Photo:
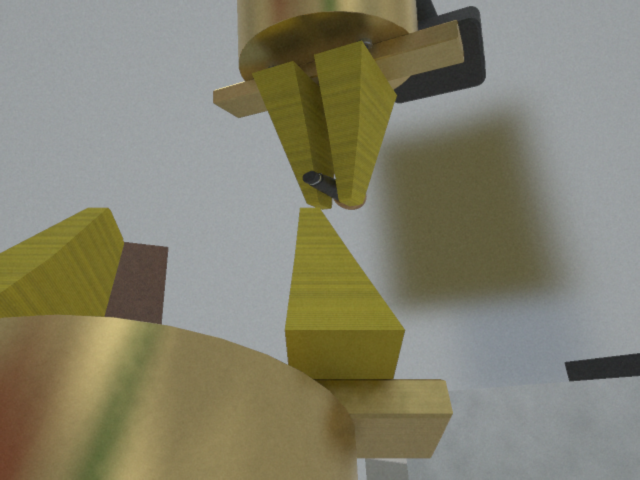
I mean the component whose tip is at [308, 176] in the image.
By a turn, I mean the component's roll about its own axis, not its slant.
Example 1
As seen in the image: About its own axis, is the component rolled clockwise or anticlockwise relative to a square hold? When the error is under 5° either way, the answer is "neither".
anticlockwise

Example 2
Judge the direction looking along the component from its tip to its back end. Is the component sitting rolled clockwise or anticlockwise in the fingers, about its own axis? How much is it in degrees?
18° anticlockwise
